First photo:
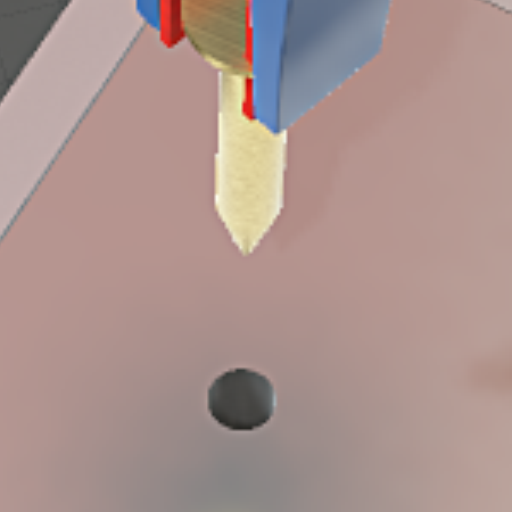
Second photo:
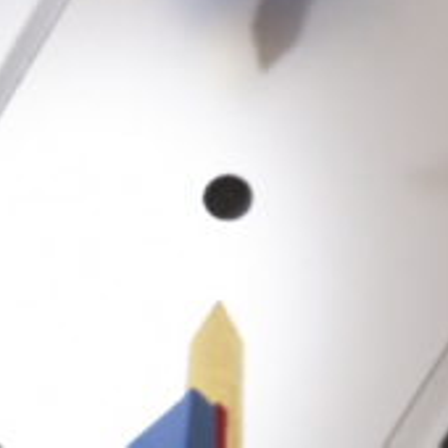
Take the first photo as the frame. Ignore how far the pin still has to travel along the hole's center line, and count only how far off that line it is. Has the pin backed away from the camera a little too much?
Yes
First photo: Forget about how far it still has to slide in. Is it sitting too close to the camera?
No
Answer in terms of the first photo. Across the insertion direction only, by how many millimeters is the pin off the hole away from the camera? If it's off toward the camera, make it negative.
+0.9 mm
